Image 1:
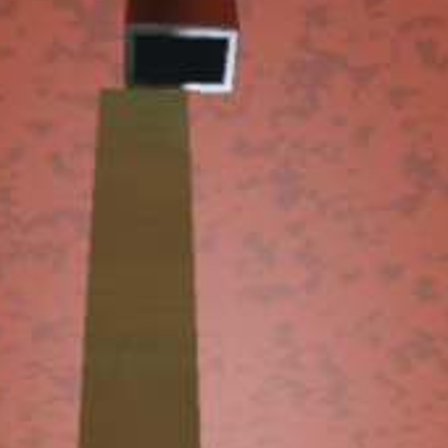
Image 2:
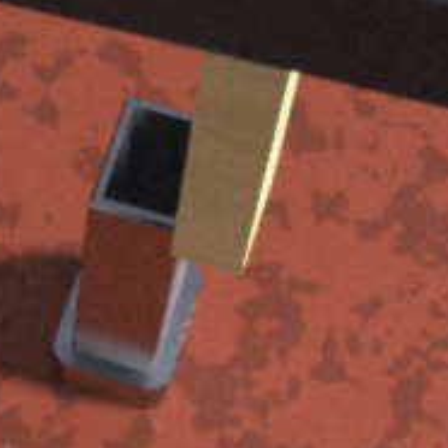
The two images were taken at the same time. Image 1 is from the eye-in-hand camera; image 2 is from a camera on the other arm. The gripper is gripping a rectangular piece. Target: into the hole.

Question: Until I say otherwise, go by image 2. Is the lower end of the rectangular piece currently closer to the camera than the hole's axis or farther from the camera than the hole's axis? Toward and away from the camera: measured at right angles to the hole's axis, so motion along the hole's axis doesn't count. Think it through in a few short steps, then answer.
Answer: Image 2: tip at [221, 218], hole at [154, 161]
Image 1: tip at [142, 111], hole at [180, 60]
Let g be the gap along the axis, d the offset away from image 2's camera, and s the offset to the right in image 2
s ≈ 7.5 mm
In image 2 it looks -4.4 mm out along the axis: 0.52 g + 0.85 d - 0.03 s = -4.4
In image 1 it looks -5.1 mm across the axis (right is positive): 1.0 d - 0.01 s = -5.1
Solving: g = 0.2 mm, d = -5.0 mm
Answer: Closer
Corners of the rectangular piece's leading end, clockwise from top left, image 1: [99, 88], [188, 91], [184, 135], [98, 132]
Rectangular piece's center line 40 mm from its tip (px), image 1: [139, 366]
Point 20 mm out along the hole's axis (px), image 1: [186, 172]
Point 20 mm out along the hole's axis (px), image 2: [175, 43]
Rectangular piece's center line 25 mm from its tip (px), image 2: [251, 75]
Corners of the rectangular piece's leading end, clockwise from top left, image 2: [202, 163], [270, 182], [240, 276], [170, 255]
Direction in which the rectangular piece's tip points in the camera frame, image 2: [0.02, 0.40, 0.92]
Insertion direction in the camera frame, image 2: [-0.01, 0.41, 0.91]
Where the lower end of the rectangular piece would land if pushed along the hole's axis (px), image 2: [220, 220]
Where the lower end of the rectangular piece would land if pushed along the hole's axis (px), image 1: [142, 110]
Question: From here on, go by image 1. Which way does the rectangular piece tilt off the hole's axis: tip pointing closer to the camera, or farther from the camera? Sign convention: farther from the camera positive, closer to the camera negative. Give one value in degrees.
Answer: 1
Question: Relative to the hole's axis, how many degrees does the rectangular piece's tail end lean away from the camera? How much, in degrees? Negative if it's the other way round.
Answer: -1
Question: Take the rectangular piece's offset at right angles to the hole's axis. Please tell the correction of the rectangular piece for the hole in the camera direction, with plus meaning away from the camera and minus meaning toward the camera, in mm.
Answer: -7.7 mm
